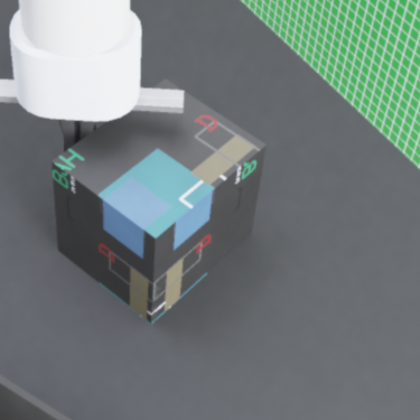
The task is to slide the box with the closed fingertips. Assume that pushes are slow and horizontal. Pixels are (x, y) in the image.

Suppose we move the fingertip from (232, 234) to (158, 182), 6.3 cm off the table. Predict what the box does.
It slides along with almost no turn.
